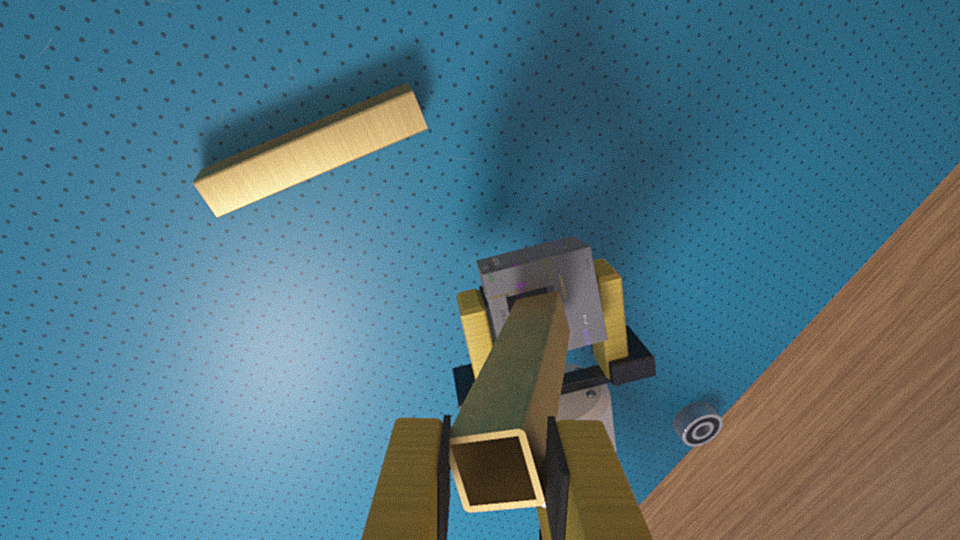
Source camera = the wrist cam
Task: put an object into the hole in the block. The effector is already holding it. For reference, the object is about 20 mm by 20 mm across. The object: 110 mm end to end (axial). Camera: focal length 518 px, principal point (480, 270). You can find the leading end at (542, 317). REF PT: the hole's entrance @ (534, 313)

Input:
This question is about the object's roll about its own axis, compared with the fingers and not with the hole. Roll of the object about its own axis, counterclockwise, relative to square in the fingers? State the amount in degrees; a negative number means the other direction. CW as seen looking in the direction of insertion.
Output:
17

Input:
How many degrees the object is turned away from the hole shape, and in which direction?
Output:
2° counterclockwise

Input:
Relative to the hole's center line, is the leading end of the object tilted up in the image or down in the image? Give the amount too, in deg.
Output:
1° up

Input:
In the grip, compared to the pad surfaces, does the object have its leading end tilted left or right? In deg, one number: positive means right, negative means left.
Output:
13

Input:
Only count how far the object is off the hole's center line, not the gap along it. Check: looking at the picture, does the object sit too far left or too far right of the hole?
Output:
Too far right

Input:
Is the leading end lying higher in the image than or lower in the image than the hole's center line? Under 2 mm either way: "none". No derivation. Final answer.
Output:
none

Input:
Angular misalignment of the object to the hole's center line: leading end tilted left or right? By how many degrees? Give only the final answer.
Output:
18° right

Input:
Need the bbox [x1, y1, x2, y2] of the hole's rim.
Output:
[505, 284, 562, 341]

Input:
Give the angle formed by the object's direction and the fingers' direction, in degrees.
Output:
13

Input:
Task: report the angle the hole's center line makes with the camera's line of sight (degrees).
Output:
21

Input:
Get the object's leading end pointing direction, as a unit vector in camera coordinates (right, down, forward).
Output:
[0.22, -0.24, 0.95]

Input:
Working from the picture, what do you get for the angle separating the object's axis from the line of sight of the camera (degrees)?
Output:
20

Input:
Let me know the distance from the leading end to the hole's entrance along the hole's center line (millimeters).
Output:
4

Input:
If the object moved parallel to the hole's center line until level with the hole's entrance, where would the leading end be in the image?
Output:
(540, 314)

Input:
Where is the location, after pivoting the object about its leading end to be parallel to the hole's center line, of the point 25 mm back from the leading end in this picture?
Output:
(556, 337)

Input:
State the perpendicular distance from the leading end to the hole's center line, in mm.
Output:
3
